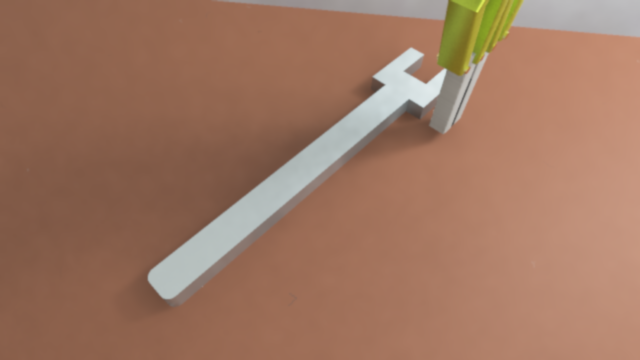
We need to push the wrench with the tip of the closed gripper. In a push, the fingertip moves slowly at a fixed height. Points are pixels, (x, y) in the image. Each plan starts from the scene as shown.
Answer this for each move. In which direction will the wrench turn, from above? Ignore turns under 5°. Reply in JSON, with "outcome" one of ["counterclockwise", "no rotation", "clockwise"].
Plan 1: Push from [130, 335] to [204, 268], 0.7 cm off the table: {"outcome": "no rotation"}
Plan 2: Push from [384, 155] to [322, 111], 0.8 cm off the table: {"outcome": "counterclockwise"}
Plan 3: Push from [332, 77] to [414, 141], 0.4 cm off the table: {"outcome": "clockwise"}
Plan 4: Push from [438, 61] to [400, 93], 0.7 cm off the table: {"outcome": "no rotation"}
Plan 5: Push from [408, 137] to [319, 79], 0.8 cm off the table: {"outcome": "counterclockwise"}
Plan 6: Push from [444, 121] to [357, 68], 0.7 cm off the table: {"outcome": "counterclockwise"}
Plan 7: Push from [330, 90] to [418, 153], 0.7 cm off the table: {"outcome": "clockwise"}
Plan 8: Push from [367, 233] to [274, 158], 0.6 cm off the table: {"outcome": "clockwise"}
